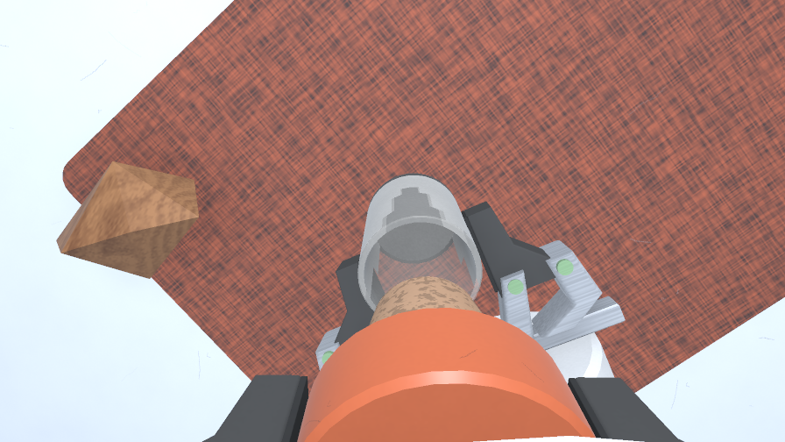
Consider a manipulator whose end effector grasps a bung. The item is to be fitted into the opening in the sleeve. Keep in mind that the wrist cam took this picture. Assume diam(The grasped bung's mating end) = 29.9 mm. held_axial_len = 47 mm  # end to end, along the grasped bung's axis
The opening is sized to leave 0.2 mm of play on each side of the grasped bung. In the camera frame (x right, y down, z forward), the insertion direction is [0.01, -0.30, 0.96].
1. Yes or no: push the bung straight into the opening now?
Yes. It's lined up and straight, so guide it straight in.
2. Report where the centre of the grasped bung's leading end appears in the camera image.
[426, 325]
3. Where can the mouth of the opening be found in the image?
[420, 275]
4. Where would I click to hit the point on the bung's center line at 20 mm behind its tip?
[433, 383]
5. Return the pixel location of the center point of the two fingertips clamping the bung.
[436, 409]
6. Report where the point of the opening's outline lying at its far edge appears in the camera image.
[425, 324]
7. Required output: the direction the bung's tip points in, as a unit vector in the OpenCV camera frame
[0.01, -0.30, 0.96]
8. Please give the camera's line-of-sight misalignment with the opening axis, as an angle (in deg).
25
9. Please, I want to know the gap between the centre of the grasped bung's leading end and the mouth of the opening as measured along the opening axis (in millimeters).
26
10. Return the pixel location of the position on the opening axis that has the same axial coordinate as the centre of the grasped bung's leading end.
[426, 325]
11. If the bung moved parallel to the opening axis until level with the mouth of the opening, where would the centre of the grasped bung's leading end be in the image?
[420, 275]
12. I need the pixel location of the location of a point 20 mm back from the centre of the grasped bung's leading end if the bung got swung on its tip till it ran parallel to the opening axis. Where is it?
[432, 383]
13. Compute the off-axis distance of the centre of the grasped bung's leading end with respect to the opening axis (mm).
0
